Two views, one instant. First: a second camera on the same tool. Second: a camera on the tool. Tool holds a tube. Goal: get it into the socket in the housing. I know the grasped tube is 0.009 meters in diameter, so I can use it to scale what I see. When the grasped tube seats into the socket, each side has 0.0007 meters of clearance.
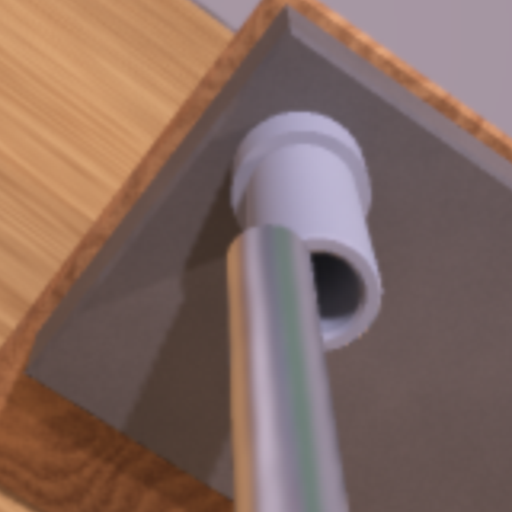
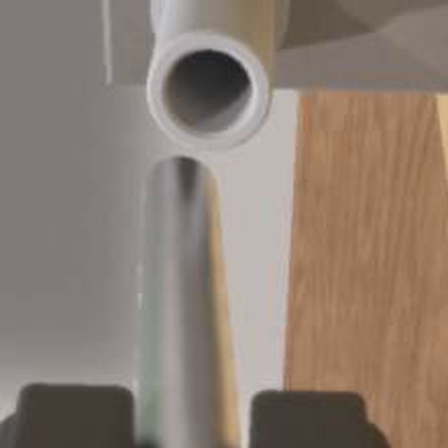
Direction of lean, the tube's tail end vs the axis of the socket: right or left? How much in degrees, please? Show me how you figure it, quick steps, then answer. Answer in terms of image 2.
Leading end at (180, 191)
50 mm back along its center line: (186, 406)
If it were straight, that would be at (143, 443)
The difference has a component of 37.7 px right
At about 11.35 px/mm, that's 37.7 / 11.35 = 3.3 mm
Its tail end leans asin(3.3 / 50) = 4° that way, so its leading end points left
Answer: Right, 4°
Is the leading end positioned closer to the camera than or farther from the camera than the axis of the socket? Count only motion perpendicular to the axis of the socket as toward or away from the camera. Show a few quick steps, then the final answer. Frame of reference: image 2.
Image 2: leading end at (180, 191), socket at (209, 93)
Image 1: leading end at (268, 261), socket at (315, 296)
Let g be the gap along the axis, d the offset away from image 2's camera, and s the offset to the right in image 2
s ≈ -1.9 mm
In image 2 it looks 11.7 mm out along the axis: 0.38 g + 0.93 d + 0.01 s = 11.7
In image 1 it looks -4.3 mm out along the axis: 0.47 g - 0.69 d + 0.55 s = -4.3
Solving: g = 7.2 mm, d = 9.6 mm
Answer: Farther
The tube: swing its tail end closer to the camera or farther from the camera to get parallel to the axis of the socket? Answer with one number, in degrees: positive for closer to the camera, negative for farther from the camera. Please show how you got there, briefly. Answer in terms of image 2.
If it were straight, the tube would be seen about 26° from end-on
It's seen about 21° from end-on
Its tail end leans 26 - 21 = 5° closer to the camera, so its leading end points farther from the camera
Answer: -5
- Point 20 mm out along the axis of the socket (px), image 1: (330, 393)
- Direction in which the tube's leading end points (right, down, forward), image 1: [-0.04, -0.37, 0.93]
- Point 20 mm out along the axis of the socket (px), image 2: (200, 165)
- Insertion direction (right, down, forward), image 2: [0.04, -0.61, 0.79]
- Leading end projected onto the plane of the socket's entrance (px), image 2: (183, 165)
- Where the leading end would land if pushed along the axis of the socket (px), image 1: (266, 231)
